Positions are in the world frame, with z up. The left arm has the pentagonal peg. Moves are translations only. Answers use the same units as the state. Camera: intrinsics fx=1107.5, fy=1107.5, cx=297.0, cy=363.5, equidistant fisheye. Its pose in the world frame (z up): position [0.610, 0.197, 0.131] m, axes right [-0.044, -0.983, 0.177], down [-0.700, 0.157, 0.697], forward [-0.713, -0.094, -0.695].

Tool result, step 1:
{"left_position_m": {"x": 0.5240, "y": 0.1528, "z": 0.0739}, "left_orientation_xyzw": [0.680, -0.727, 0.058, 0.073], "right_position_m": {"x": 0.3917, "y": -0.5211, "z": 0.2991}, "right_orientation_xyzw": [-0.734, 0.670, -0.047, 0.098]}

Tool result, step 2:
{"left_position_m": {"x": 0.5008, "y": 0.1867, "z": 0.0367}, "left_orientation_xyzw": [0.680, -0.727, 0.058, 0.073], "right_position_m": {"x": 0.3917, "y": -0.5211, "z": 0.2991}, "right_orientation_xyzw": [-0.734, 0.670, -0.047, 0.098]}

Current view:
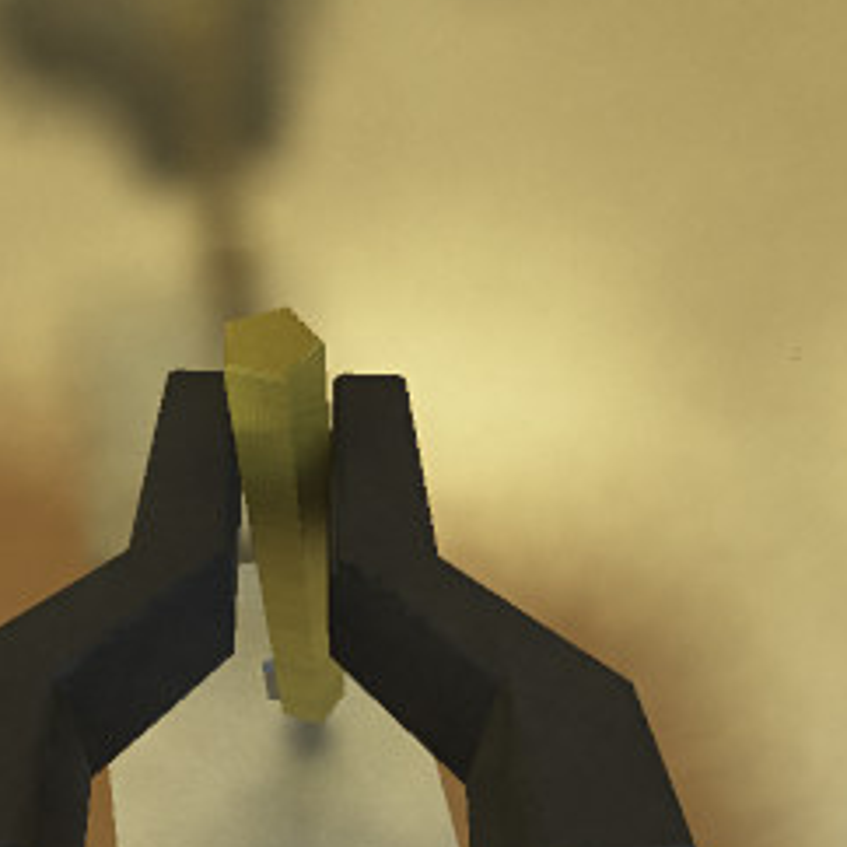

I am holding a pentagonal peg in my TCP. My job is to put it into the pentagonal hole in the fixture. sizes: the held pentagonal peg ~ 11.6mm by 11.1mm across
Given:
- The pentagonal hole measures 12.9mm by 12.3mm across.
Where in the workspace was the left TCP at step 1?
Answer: {"x": 0.5240, "y": 0.1528, "z": 0.0739}
